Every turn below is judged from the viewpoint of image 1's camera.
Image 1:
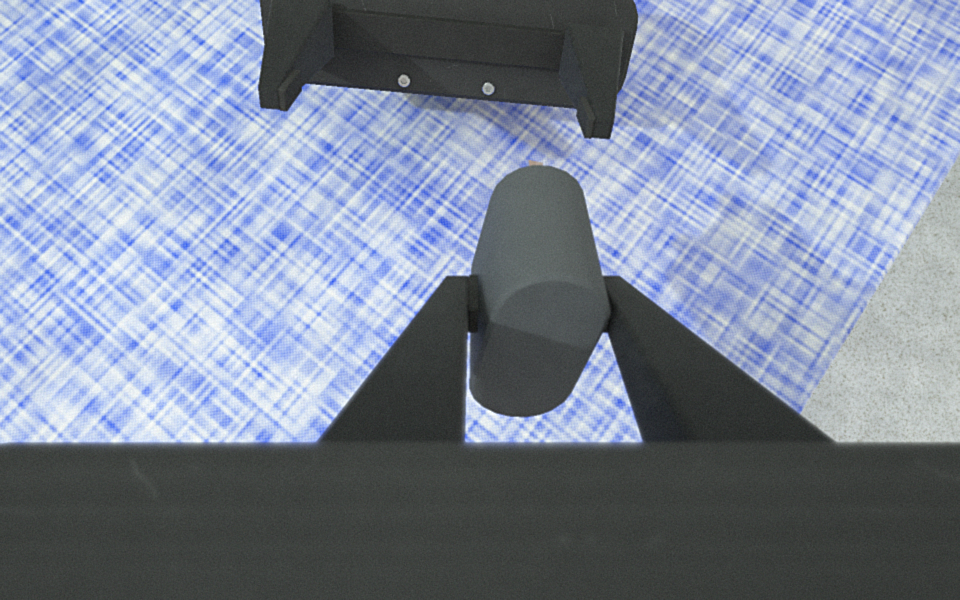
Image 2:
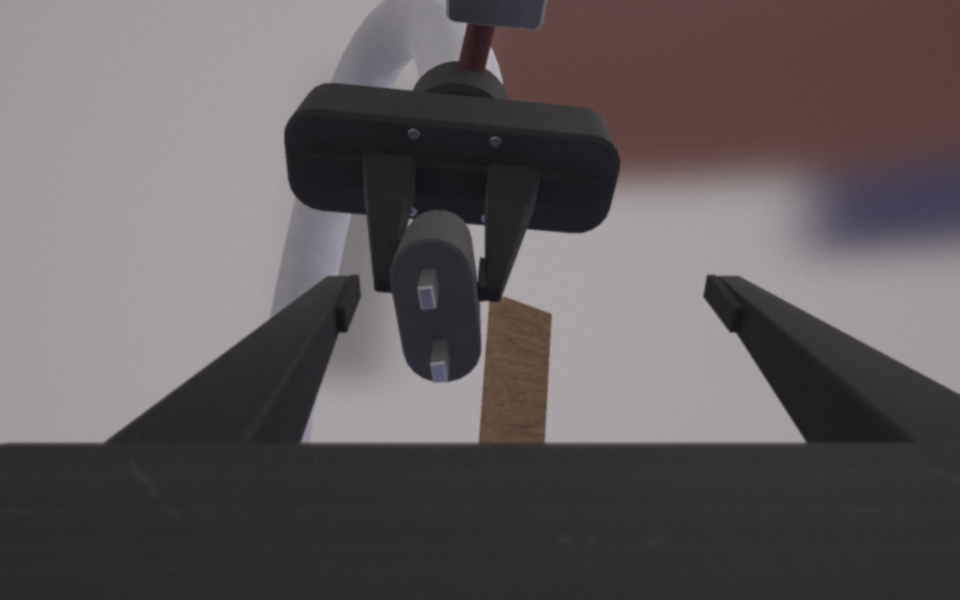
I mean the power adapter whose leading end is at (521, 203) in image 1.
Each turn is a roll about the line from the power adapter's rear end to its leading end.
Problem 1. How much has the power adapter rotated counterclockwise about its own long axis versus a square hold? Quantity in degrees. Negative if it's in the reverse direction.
-13

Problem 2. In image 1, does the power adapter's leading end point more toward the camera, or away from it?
Away
